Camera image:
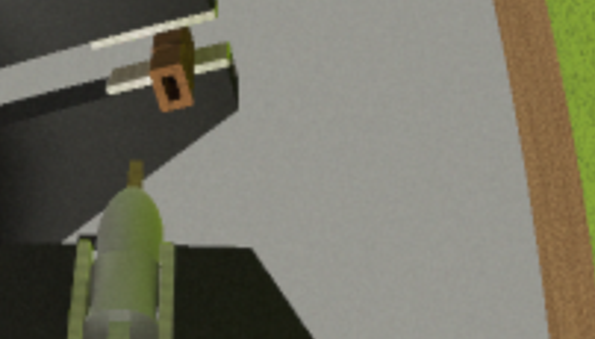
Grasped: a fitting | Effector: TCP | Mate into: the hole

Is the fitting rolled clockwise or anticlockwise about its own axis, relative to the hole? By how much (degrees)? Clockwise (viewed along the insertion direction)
Unclear from this view: probably between 42.0° clockwise and 11.0° clockwise. A closer look or another angle would help.
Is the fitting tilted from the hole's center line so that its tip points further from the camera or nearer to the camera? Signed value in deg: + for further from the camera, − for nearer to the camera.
-1.9
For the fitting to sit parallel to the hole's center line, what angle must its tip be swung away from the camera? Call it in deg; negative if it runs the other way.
1.9
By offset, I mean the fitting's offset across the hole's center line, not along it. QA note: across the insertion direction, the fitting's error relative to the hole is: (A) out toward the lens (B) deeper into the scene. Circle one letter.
B
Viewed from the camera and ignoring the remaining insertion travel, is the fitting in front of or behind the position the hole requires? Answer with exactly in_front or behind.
behind
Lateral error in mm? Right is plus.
-3.5 mm
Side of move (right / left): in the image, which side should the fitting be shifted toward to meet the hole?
Right
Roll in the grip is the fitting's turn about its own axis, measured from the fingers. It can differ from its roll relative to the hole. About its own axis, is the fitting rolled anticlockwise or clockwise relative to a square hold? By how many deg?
Hard to tell from this view: probably between 18.0° clockwise and 13.0° anticlockwise. A closer look or another angle would help.
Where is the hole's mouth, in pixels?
(171, 88)
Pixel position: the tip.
(136, 172)
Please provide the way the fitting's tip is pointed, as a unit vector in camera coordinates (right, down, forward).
[-0.01, -0.67, 0.75]
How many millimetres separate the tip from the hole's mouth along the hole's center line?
22.4 mm
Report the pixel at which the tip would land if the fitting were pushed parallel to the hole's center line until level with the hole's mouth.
(146, 95)
